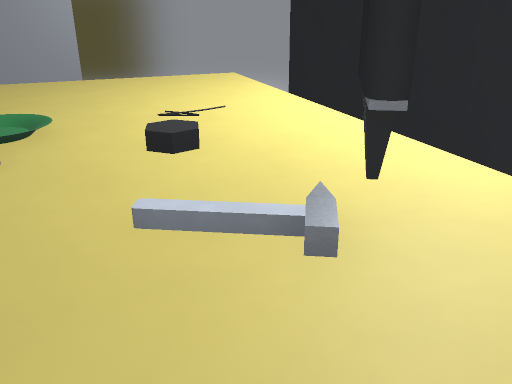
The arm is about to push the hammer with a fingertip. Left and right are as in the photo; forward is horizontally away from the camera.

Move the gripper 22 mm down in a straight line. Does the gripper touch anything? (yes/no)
no
